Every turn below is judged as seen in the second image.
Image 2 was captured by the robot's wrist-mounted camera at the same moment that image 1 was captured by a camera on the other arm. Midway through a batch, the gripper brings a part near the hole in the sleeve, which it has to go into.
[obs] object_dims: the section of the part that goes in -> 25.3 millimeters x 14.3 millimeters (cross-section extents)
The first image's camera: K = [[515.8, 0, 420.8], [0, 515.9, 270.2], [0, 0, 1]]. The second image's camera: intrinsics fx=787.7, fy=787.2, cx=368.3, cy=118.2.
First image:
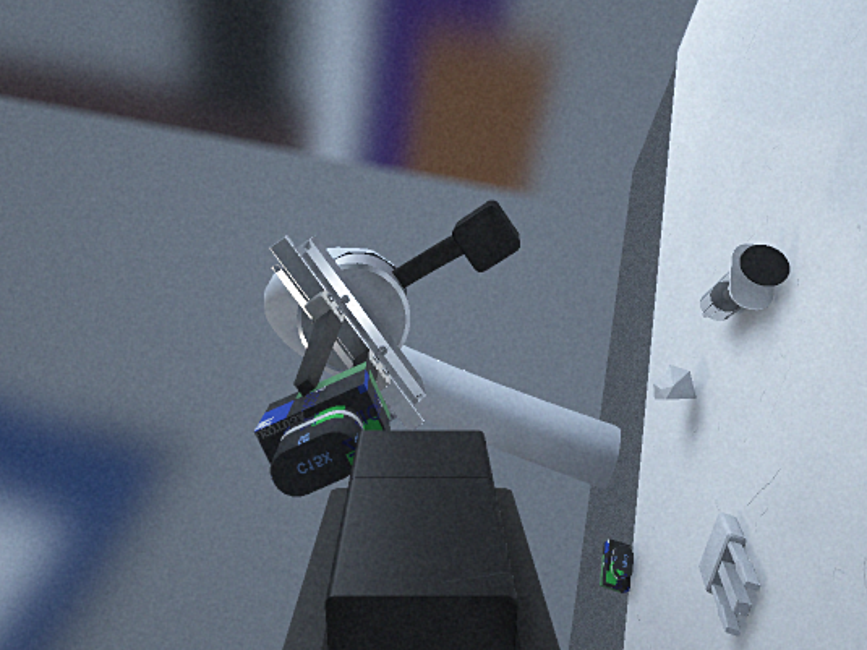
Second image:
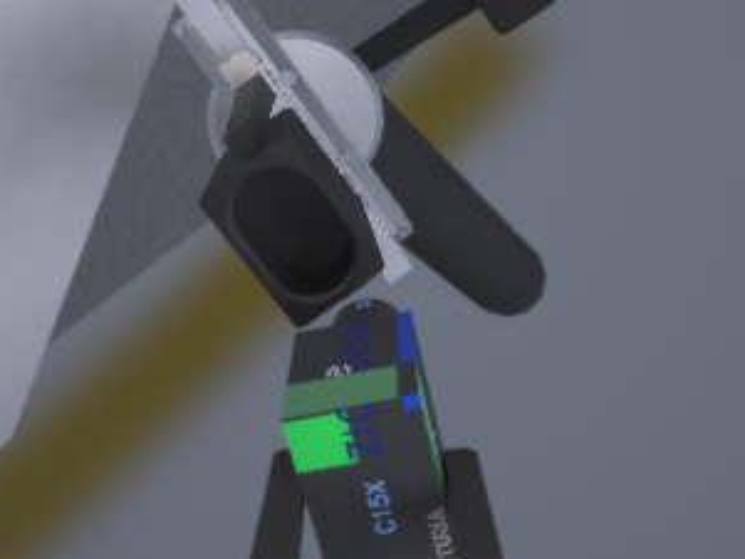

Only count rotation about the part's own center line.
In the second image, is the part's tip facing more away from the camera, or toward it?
away
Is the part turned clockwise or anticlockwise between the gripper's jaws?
anticlockwise
